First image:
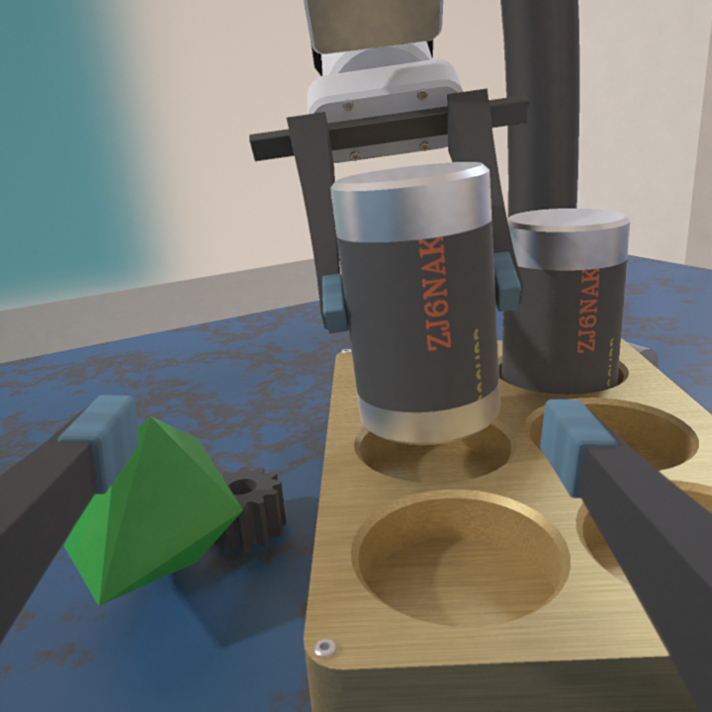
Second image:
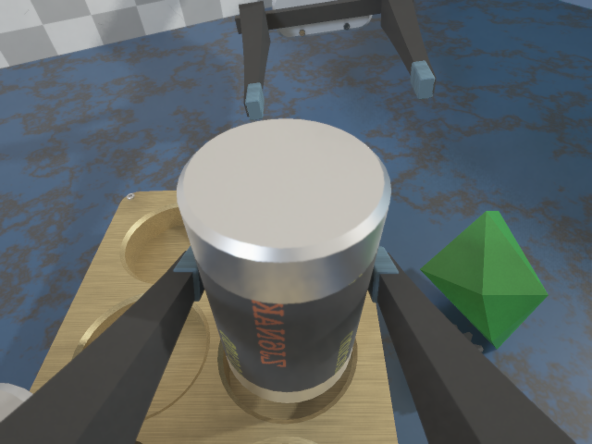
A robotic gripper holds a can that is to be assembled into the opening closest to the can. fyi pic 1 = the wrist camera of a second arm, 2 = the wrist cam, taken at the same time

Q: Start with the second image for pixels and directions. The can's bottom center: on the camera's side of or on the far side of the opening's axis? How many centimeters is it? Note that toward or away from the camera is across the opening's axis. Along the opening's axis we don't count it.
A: Camera's side, 0.1 cm
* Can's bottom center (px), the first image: (429, 413)
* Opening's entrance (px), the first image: (434, 440)
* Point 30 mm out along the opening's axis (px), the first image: (432, 366)
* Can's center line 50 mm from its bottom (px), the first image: (418, 284)
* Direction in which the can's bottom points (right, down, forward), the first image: [0.12, 0.93, 0.34]
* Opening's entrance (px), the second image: (287, 347)
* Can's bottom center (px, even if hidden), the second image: (288, 338)
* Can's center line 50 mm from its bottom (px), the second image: (286, 265)
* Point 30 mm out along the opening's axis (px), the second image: (281, 312)
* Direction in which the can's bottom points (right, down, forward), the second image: [0.00, 0.69, 0.73]
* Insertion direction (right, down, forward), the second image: [0.05, 0.69, 0.73]
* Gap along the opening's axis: 1.1 cm
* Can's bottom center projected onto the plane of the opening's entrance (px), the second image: (290, 349)
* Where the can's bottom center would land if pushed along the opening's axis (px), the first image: (430, 439)

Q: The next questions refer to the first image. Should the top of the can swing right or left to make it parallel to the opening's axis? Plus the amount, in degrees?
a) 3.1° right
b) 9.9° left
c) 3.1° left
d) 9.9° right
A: a

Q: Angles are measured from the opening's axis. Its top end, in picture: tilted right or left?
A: left
